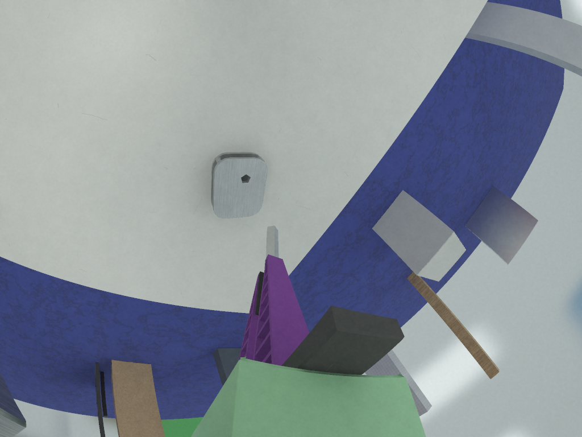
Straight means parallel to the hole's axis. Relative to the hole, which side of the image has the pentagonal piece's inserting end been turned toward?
Right
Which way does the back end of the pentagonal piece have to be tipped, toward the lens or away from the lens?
Away from the lens
